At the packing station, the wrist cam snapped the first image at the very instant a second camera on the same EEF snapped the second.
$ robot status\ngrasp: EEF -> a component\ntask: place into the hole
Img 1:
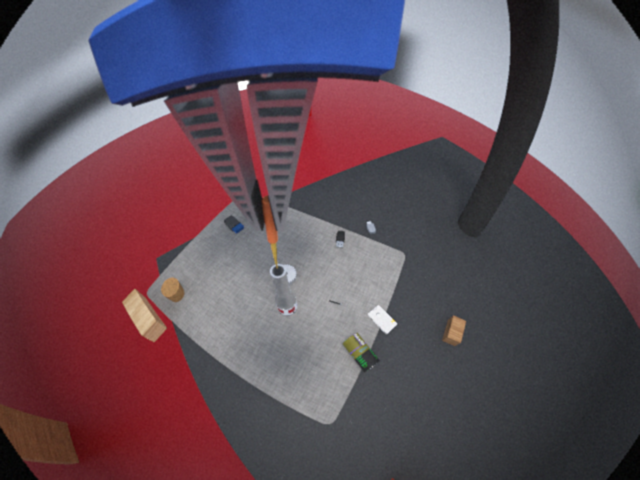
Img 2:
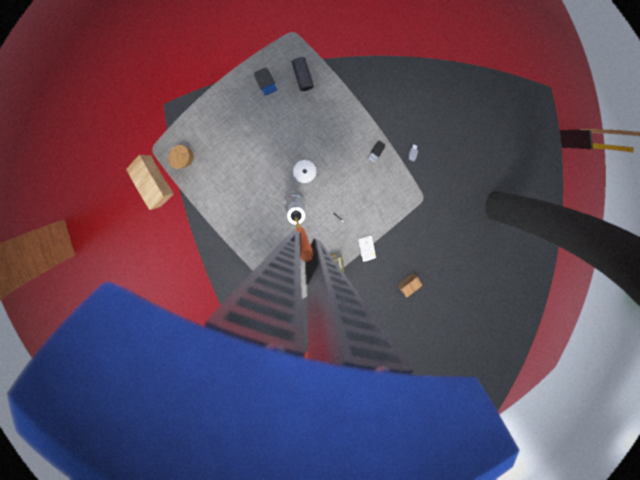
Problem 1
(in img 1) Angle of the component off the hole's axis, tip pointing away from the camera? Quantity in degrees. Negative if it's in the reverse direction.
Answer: 4
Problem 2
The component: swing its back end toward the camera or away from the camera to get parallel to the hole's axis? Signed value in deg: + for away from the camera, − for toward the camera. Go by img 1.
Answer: 4
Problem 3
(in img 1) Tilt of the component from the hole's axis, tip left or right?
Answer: Left
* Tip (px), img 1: [276, 267]
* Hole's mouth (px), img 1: [277, 270]
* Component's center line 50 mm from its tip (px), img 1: [273, 240]
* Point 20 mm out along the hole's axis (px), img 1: [275, 260]
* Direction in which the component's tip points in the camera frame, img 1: [-0.09, 0.61, 0.79]
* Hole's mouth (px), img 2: [296, 215]
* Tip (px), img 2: [296, 217]
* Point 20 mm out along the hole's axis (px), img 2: [296, 219]
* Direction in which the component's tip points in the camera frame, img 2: [-0.17, -0.33, 0.93]
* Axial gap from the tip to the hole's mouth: 6.8 mm
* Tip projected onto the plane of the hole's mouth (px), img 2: [295, 216]
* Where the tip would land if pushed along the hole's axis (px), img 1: [277, 271]
